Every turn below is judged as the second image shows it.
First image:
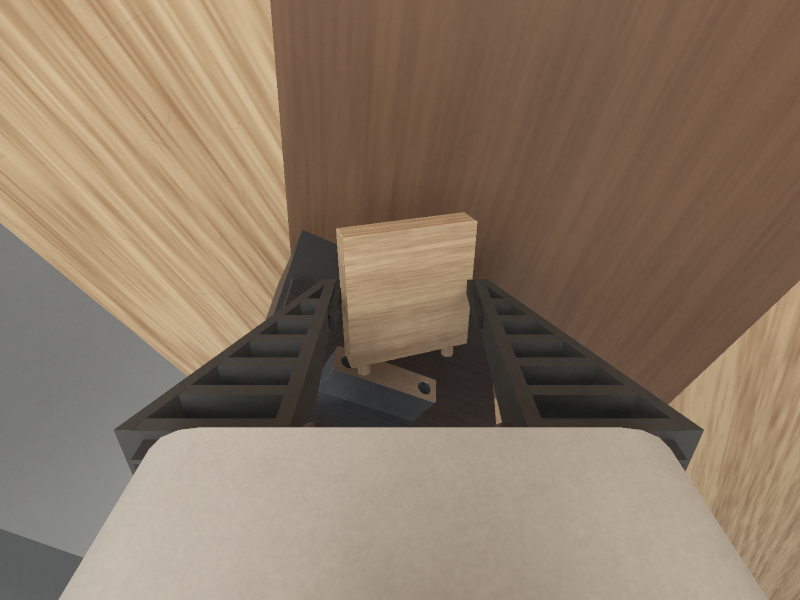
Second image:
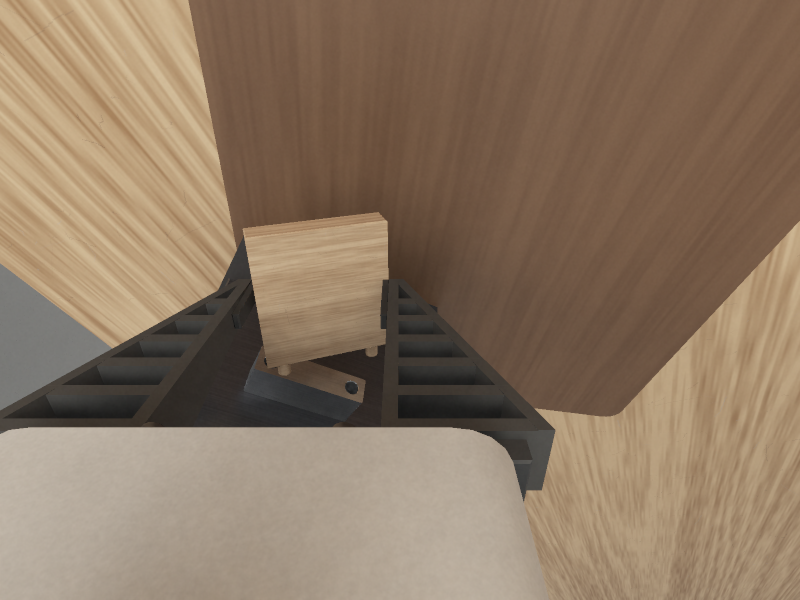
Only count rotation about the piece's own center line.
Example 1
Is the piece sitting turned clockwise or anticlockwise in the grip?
Anticlockwise
